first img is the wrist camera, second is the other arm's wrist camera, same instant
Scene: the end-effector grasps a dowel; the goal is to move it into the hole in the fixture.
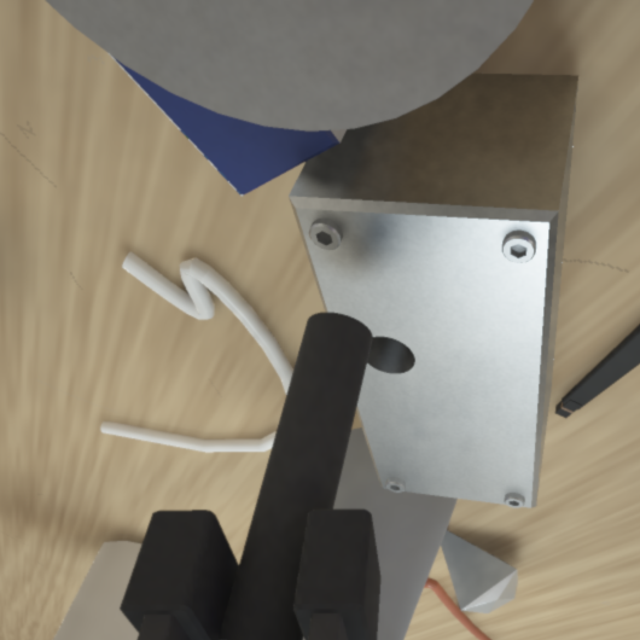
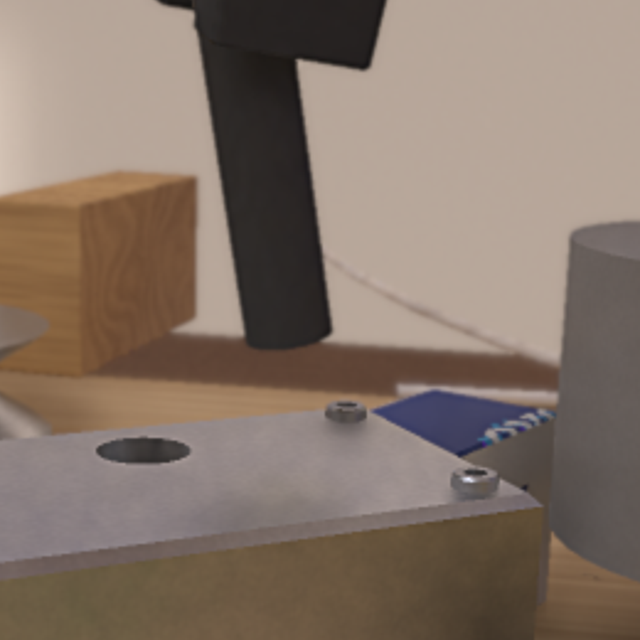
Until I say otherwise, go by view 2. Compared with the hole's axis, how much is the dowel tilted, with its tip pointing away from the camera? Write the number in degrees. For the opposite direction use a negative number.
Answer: +4.9
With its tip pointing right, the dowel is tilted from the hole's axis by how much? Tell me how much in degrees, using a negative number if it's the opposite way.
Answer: +9.7
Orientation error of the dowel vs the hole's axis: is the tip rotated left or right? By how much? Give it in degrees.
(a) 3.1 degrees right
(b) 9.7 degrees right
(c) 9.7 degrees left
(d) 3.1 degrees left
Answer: b
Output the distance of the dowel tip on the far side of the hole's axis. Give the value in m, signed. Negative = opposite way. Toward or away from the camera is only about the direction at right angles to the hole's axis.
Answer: +0.0095
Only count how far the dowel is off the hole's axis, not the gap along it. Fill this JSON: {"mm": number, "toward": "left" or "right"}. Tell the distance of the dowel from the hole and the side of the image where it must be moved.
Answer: {"mm": 17.2, "toward": "left"}
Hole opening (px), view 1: (387, 355)
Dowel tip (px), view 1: (339, 330)
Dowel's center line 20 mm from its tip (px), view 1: (311, 442)
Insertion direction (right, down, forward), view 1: [0.19, -0.82, 0.54]
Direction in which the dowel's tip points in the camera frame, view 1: [0.16, -0.91, 0.38]
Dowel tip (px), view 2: (289, 336)
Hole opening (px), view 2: (143, 450)
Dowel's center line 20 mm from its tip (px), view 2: (265, 175)
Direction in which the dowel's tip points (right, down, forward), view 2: [0.13, 0.93, 0.33]
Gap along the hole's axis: 0.0120 m
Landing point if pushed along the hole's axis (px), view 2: (286, 430)
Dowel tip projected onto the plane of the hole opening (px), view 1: (358, 280)
